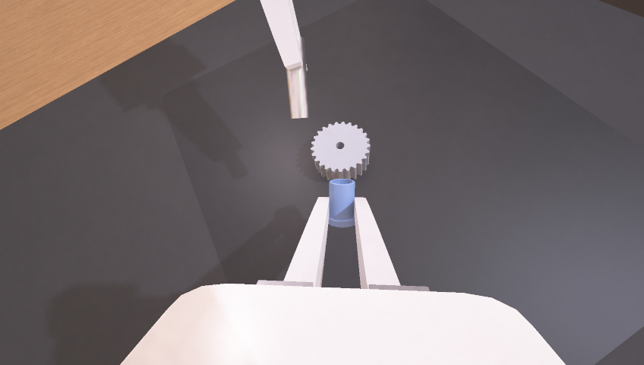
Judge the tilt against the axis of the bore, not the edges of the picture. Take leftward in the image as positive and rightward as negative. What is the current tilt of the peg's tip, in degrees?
-3°
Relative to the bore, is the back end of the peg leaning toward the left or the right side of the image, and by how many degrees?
Toward the left side, 3 degrees
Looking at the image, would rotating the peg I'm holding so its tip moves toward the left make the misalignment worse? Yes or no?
No
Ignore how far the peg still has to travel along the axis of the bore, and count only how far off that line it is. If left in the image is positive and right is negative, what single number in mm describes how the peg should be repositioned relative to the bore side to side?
-26 mm
